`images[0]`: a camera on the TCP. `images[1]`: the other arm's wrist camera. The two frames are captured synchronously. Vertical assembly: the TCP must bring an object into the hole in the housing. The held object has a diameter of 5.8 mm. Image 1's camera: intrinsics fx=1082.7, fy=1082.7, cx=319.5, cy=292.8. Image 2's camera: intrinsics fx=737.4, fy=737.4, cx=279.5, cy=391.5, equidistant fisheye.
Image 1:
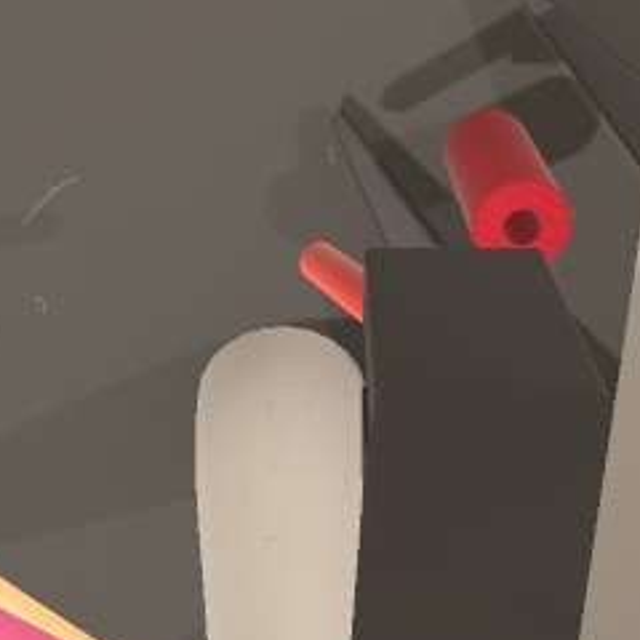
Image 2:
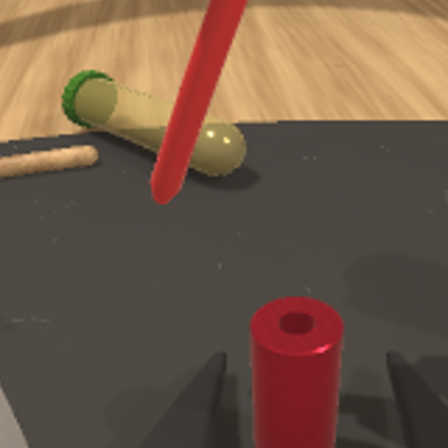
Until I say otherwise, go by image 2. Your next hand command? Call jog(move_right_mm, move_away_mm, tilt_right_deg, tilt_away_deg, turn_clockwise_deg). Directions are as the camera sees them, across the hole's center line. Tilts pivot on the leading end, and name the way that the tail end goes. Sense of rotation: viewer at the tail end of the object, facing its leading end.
jog(22.9, -24.9, -20, 5, 0)
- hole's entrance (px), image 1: (522, 227)
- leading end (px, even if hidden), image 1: (311, 255)
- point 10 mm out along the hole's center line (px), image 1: (534, 255)
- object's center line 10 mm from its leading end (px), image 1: (333, 272)
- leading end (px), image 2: (160, 199)
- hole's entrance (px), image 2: (296, 323)
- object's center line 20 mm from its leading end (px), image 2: (191, 107)
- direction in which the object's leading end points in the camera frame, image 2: [-0.35, 0.65, 0.68]
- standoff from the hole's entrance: 11.6 mm
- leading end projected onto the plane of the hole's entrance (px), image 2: (166, 251)
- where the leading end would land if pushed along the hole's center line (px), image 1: (309, 222)

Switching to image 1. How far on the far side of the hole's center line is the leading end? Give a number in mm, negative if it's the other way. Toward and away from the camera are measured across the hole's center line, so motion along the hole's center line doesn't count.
-10.1

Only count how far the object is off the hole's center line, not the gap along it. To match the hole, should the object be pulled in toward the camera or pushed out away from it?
Pushed out

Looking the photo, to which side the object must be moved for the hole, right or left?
Right

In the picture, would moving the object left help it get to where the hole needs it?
No
